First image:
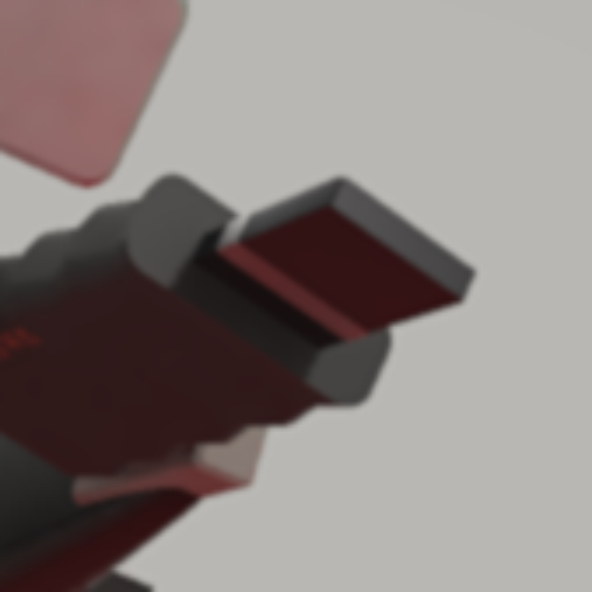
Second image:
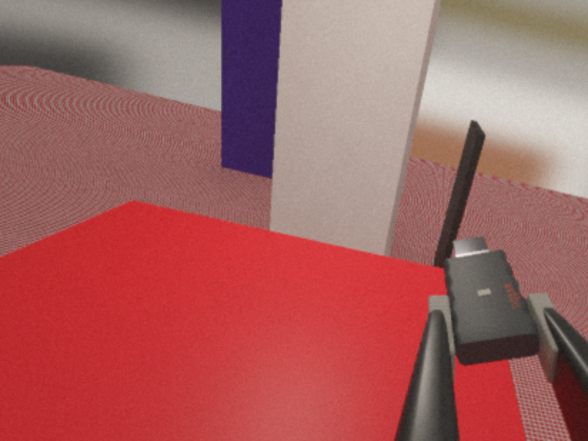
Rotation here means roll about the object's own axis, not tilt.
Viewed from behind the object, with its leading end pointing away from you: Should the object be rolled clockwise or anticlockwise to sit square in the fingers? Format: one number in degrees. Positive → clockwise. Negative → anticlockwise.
+9
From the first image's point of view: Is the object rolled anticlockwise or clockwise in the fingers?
clockwise
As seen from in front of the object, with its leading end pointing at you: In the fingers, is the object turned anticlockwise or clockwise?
clockwise
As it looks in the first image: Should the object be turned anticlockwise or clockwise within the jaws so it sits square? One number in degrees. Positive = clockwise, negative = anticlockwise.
-9
